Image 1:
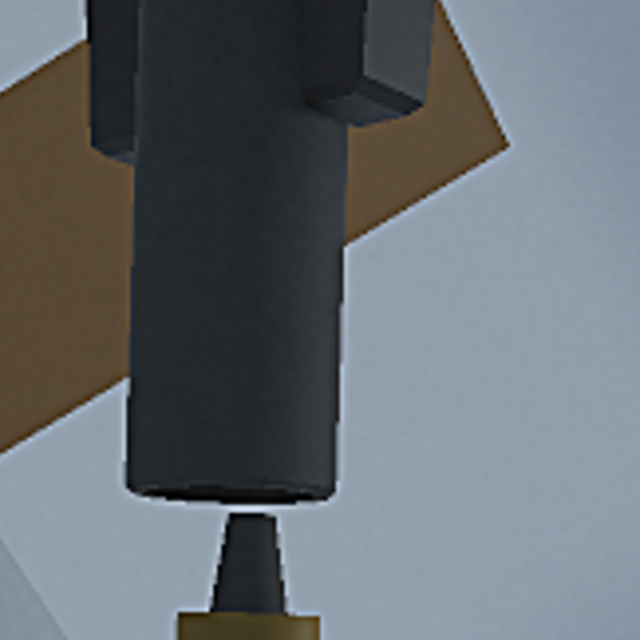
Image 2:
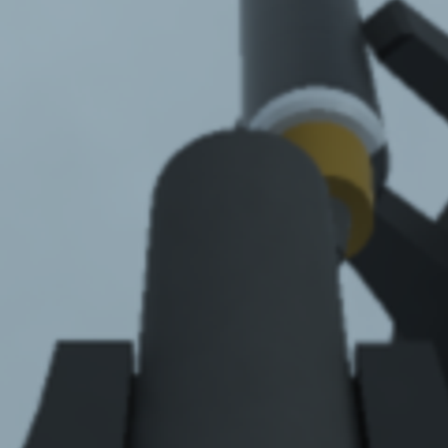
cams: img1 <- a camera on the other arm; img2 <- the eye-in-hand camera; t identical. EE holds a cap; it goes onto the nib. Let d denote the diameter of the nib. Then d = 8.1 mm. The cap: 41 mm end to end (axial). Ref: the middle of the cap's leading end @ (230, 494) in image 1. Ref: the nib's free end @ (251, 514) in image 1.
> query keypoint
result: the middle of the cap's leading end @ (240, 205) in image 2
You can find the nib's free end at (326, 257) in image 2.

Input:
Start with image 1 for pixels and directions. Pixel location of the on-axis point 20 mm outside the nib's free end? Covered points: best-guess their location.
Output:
(264, 117)
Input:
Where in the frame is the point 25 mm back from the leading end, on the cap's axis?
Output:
(244, 38)
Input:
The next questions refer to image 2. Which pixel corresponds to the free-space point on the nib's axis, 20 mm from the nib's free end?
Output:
(348, 446)
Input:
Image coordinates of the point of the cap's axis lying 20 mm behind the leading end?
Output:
(243, 390)
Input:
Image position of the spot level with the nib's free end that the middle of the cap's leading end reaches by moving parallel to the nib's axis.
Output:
(240, 192)
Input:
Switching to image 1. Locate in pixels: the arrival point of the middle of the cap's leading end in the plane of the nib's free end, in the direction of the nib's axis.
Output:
(229, 526)
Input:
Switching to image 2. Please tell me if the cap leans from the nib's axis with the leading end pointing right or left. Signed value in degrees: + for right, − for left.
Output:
0.0
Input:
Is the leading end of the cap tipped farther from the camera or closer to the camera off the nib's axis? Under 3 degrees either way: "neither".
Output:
neither
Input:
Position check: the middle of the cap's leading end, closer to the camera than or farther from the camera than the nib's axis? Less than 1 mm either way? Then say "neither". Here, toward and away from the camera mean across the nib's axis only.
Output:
Closer
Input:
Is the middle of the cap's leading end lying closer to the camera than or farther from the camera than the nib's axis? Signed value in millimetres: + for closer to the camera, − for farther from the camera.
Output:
+5.4
